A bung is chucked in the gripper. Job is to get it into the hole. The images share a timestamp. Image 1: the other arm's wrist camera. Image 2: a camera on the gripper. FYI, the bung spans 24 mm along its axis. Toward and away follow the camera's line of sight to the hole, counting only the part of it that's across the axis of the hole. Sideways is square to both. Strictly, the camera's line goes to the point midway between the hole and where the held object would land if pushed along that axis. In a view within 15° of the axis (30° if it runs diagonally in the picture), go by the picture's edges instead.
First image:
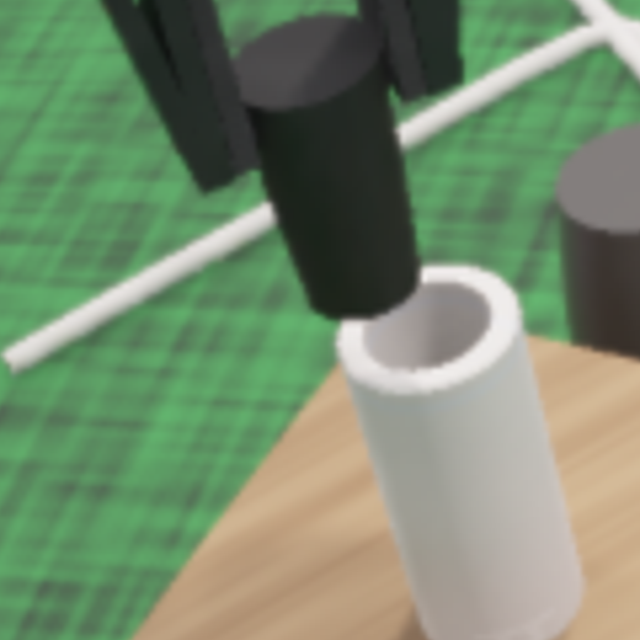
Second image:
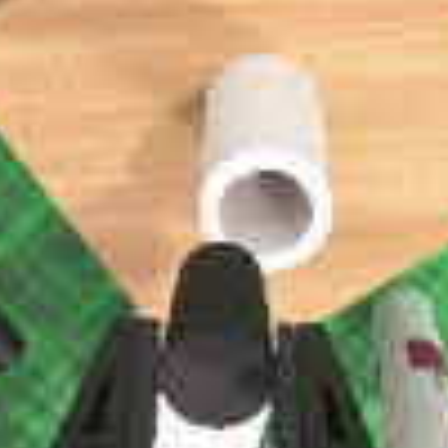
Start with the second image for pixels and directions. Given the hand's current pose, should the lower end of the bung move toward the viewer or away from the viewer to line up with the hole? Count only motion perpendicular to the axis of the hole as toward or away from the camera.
Toward

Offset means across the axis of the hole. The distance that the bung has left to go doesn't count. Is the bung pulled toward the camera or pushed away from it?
pushed

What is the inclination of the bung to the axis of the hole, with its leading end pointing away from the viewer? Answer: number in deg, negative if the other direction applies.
0.3
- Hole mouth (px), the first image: (426, 325)
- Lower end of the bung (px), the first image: (363, 282)
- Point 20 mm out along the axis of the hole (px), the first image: (383, 156)
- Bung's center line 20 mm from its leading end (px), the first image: (314, 102)
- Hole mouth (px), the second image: (265, 212)
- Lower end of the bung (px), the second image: (220, 279)
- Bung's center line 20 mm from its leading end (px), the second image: (217, 359)
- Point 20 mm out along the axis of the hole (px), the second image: (267, 284)
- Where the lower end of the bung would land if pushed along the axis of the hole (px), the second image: (222, 240)
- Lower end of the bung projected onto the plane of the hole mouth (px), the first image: (389, 374)
